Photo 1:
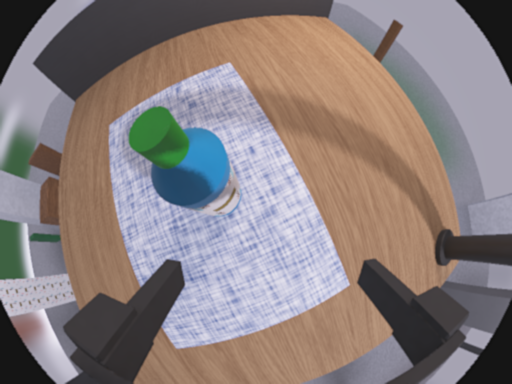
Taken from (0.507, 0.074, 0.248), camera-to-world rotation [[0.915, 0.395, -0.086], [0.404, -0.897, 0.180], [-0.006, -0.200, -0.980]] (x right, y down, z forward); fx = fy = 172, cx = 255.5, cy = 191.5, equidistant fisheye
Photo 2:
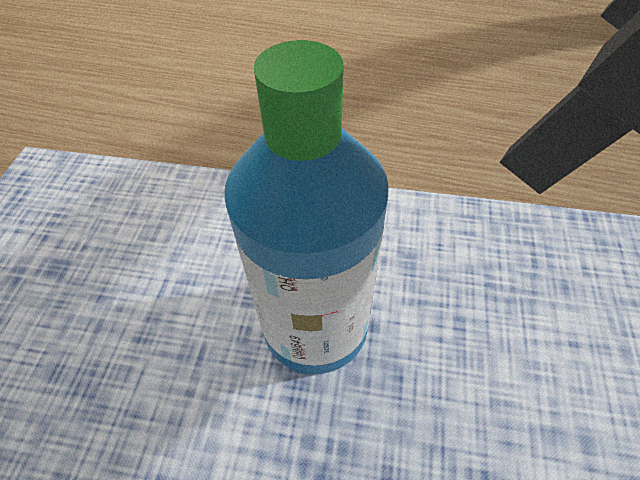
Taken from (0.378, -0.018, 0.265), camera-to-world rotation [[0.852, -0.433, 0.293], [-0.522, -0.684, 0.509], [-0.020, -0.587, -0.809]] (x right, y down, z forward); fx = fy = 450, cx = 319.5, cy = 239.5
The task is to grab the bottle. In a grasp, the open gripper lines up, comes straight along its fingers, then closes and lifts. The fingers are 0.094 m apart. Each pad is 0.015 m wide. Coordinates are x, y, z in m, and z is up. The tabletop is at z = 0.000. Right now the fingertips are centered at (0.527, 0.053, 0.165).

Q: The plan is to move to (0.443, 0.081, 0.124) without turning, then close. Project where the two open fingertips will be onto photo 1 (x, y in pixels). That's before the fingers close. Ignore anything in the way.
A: (141, 183) and (245, 184)

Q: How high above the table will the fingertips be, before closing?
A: 0.124 m

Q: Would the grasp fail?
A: No.

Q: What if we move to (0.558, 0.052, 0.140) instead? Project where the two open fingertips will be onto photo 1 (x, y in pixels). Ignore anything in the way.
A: (242, 286) and (370, 276)

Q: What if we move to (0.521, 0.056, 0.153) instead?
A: (185, 258) and (343, 260)

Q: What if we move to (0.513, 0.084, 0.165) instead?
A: (184, 209) and (360, 211)

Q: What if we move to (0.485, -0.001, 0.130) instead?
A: (140, 289) and (252, 308)
